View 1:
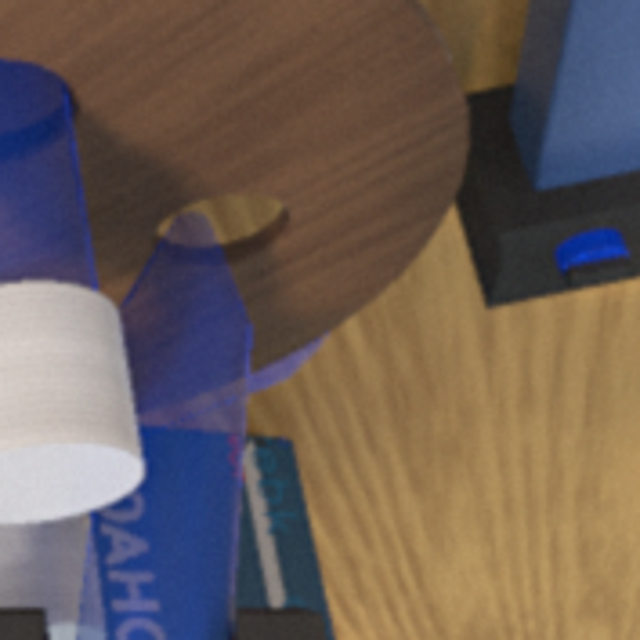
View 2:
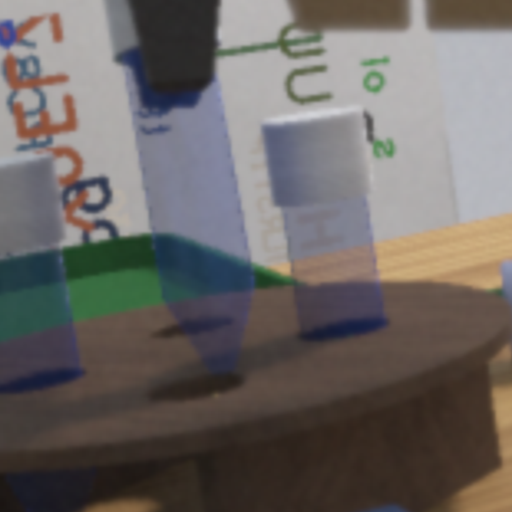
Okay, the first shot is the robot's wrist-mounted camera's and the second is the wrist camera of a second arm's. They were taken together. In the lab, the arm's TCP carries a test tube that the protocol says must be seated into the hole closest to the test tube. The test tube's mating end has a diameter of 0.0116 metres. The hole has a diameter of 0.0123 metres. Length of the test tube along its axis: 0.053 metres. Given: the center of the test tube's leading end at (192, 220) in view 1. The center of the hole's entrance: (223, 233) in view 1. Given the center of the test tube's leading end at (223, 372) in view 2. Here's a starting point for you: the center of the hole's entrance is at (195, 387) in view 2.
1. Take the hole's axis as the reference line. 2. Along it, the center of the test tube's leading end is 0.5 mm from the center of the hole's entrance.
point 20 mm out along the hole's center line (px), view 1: (265, 437)
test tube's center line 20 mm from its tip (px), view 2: (196, 216)
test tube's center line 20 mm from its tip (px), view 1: (173, 431)
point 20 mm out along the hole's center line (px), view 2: (169, 228)

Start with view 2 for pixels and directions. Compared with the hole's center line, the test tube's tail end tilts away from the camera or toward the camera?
away

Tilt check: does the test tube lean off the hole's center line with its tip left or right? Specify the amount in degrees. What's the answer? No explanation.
right, 1°
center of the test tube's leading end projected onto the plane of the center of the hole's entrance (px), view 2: (223, 376)

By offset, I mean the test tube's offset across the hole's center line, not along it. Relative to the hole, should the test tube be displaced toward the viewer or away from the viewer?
Toward the viewer

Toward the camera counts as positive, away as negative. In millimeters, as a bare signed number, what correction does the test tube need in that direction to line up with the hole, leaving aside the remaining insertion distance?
3.4

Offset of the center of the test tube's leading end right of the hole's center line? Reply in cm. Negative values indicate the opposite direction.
0.37
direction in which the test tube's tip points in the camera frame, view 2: [0.19, 0.97, -0.14]
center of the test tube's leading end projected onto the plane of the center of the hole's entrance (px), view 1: (191, 215)

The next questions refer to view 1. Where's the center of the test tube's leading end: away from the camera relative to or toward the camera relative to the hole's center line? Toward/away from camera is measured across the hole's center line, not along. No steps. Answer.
toward
